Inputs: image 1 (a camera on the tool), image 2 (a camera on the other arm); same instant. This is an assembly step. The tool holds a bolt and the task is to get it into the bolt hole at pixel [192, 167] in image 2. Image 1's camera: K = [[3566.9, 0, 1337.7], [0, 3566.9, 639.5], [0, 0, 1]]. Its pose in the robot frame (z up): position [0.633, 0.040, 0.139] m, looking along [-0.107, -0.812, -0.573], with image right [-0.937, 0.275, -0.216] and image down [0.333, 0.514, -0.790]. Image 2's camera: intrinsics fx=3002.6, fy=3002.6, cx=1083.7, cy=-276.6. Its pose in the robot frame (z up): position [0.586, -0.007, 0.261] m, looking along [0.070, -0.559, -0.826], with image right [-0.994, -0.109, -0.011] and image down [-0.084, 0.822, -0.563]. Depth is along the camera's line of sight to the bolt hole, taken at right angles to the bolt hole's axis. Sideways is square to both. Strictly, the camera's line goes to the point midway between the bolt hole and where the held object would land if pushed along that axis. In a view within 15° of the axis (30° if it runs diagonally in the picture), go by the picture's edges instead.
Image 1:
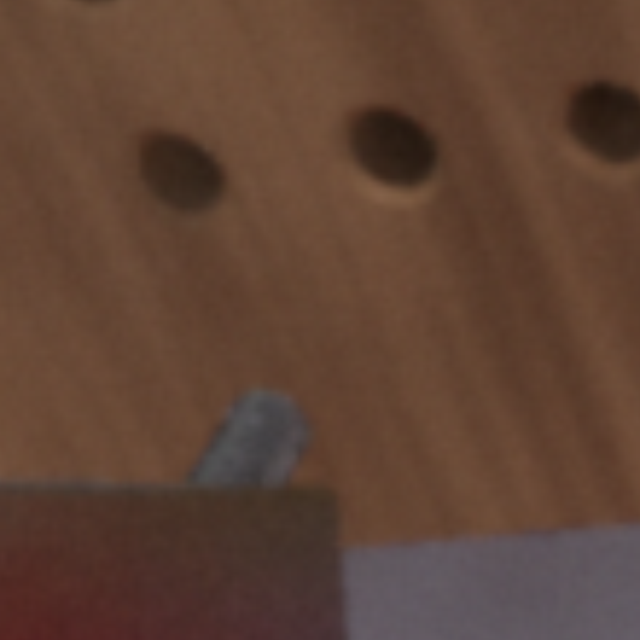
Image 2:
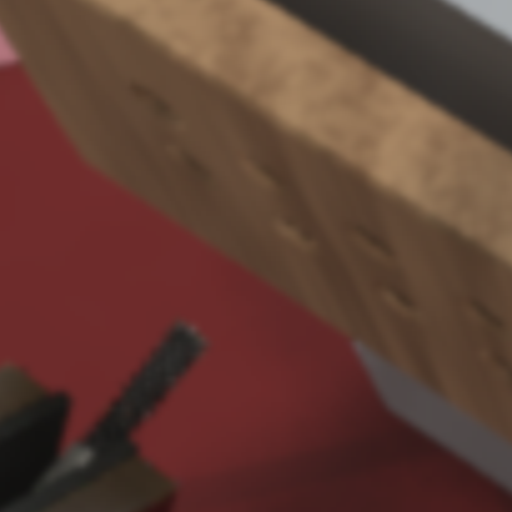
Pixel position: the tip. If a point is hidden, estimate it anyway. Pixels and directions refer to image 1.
[273, 421]

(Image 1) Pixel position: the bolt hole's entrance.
[176, 180]

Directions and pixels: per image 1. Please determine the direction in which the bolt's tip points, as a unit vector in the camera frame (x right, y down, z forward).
[0.17, -0.66, 0.73]

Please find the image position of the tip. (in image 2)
[193, 332]

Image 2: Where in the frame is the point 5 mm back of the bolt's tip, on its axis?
[140, 396]

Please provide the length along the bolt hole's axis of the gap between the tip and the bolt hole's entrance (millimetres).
7.2 mm

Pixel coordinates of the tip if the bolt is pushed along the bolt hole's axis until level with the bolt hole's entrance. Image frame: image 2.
[269, 243]

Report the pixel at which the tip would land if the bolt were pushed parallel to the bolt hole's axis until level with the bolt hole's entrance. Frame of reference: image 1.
[353, 310]

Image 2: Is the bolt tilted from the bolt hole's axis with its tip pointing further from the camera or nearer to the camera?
Nearer

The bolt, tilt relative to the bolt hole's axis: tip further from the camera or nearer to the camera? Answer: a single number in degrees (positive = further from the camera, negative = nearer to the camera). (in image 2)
-4

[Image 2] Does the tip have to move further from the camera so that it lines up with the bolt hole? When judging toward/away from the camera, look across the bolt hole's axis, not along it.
No

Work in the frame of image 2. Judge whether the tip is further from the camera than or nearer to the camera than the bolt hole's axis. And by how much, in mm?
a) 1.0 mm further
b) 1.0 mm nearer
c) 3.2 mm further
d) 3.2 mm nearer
c

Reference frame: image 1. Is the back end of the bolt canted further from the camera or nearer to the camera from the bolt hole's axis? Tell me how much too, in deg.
Further, 3°
